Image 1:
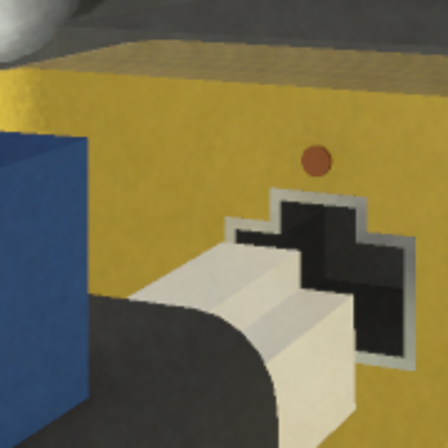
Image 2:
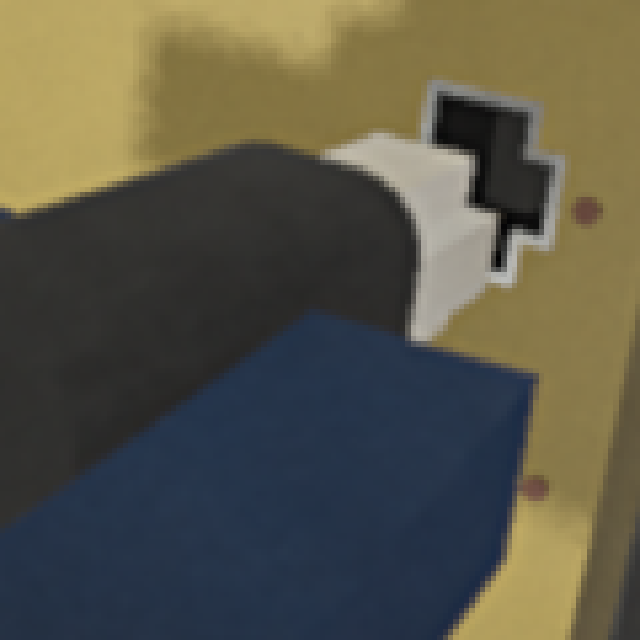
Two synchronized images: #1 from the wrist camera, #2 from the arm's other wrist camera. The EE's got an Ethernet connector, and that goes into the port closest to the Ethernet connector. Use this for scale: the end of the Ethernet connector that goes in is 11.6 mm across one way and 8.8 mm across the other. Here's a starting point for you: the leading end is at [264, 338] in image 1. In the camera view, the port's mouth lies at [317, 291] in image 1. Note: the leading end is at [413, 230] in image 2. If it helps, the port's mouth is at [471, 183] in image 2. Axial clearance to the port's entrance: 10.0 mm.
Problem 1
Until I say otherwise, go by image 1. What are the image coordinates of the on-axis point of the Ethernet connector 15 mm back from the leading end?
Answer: [136, 433]

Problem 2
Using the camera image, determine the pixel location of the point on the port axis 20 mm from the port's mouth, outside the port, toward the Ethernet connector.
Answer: [167, 385]

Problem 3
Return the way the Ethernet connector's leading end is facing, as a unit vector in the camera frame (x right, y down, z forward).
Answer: [0.42, -0.04, 0.90]

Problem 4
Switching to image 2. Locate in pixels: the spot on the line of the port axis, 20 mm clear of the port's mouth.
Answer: [353, 256]

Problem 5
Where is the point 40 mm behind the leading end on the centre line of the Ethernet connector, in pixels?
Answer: [15, 435]

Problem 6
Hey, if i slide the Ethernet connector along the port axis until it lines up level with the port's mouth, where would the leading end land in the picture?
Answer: [467, 195]

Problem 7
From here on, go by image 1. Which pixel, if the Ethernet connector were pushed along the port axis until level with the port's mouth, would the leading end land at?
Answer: [331, 295]

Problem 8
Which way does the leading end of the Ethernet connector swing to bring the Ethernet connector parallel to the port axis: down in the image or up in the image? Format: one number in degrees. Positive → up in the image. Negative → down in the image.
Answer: -3

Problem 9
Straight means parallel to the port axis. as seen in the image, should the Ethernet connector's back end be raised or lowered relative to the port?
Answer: it should be raised.

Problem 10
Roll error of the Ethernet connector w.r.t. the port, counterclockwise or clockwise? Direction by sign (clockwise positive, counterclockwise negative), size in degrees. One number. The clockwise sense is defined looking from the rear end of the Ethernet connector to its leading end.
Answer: 0

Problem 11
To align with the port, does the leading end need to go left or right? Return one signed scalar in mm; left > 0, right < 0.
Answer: 0.9

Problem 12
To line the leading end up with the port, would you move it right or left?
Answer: left
